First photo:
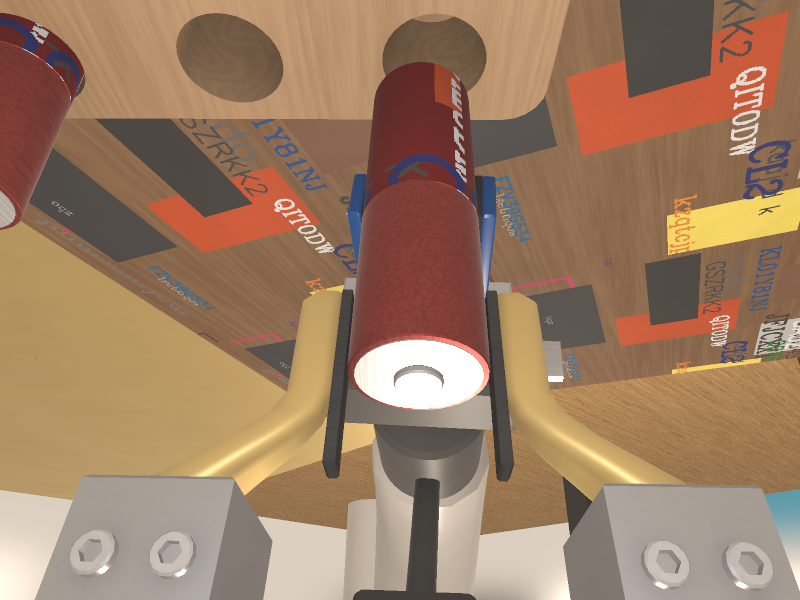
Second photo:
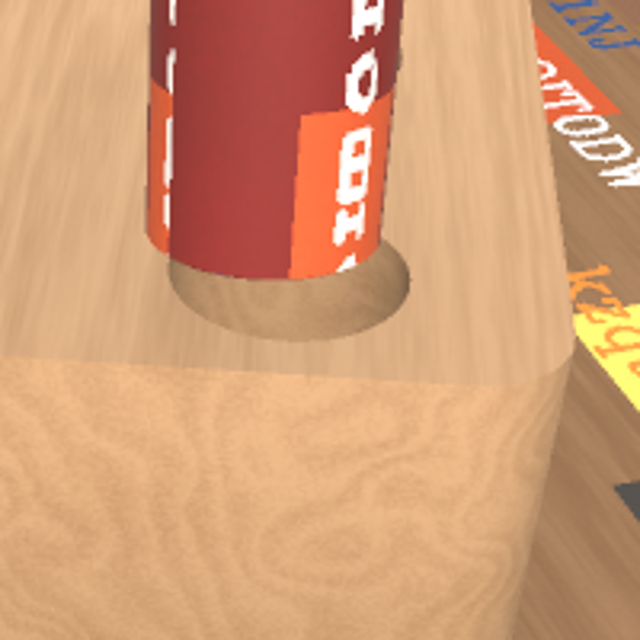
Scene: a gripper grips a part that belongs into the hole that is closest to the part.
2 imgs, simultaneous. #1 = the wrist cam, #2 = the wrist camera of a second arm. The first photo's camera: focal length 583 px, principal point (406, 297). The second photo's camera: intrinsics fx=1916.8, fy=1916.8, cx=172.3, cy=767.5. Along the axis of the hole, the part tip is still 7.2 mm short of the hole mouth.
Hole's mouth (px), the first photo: (434, 61)
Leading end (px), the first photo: (421, 105)
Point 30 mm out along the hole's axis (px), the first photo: (436, 163)
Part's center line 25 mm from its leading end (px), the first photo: (420, 178)
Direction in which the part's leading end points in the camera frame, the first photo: [0.02, -0.78, 0.63]
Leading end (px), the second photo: (262, 234)
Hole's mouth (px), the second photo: (289, 272)
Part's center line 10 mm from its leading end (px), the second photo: (269, 123)
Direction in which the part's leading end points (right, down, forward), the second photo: [-0.03, 0.79, 0.62]
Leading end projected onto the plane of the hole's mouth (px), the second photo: (257, 304)
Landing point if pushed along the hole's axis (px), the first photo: (421, 83)
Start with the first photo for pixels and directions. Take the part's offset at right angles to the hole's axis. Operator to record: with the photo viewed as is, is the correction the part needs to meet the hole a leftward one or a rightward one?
Rightward
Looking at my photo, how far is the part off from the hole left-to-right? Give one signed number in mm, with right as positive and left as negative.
-3.0 mm
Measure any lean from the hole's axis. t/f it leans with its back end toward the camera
true
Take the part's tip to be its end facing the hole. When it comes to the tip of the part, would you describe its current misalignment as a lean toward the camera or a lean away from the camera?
Away
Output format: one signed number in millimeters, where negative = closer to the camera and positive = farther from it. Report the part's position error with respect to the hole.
5.7
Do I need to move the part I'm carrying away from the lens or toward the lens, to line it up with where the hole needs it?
I need to move it toward the lens.
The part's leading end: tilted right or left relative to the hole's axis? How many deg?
0°
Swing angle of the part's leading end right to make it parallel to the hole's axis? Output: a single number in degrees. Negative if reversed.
0
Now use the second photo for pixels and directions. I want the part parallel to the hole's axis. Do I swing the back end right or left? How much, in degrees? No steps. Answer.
1° right
